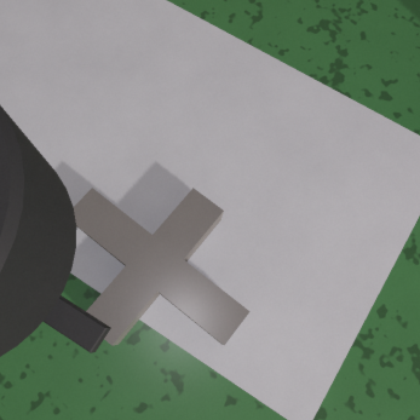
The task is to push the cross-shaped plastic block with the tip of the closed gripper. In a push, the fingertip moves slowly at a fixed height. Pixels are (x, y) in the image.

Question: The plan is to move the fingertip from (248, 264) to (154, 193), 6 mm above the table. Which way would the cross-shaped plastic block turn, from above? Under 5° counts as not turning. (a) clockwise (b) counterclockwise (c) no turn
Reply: b
